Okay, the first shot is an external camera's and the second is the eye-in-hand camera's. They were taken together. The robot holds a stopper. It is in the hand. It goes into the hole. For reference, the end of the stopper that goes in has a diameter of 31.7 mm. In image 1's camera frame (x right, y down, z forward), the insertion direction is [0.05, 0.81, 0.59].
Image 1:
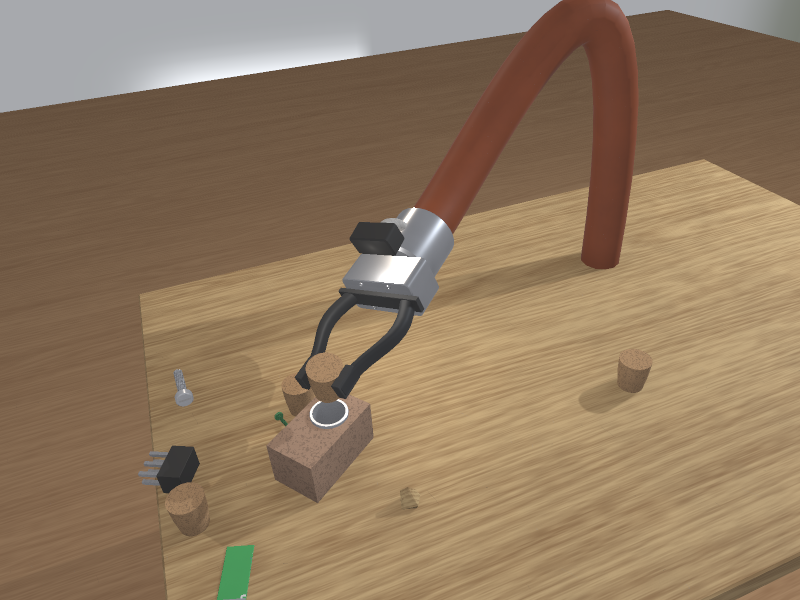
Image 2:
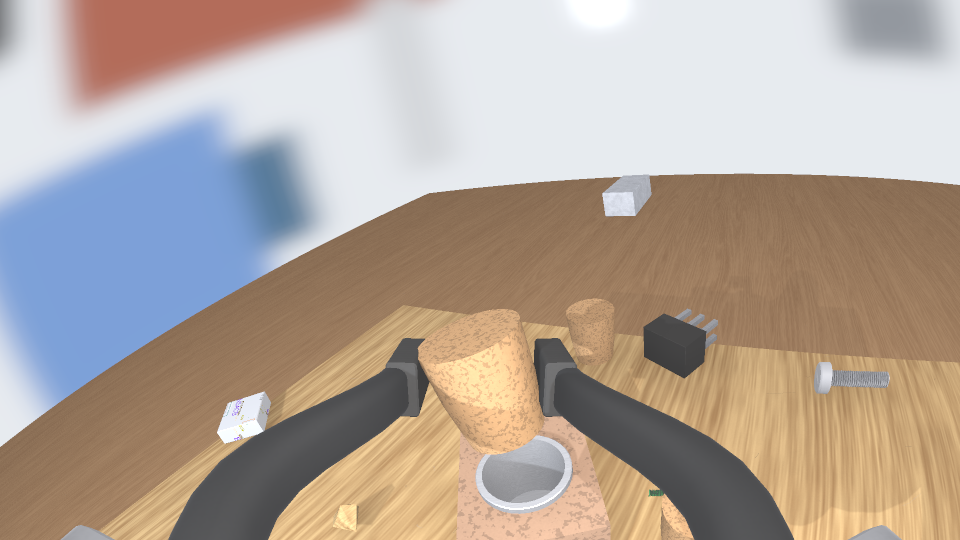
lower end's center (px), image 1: (328, 390)
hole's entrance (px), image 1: (328, 411)
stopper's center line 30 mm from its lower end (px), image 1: (325, 371)
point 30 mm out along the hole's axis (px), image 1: (325, 389)
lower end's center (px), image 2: (506, 427)
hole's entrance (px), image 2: (522, 469)
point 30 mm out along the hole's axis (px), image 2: (508, 414)
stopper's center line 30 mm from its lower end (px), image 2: (474, 353)
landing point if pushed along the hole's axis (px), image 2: (519, 474)
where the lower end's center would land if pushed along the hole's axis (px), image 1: (331, 410)

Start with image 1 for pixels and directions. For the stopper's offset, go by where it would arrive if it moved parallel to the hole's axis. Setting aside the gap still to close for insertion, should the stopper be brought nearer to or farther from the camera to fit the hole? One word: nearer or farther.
nearer

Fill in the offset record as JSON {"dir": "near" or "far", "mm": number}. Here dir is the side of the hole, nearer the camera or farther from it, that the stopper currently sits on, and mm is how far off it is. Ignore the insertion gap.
{"dir": "far", "mm": 0.8}

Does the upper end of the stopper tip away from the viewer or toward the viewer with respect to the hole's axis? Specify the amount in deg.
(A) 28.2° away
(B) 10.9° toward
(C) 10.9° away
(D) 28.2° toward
B

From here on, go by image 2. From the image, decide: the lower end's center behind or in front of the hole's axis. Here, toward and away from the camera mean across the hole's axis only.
in front

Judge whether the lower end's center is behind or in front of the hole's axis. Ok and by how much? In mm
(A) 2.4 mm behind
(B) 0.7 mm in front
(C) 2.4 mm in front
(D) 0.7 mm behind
C
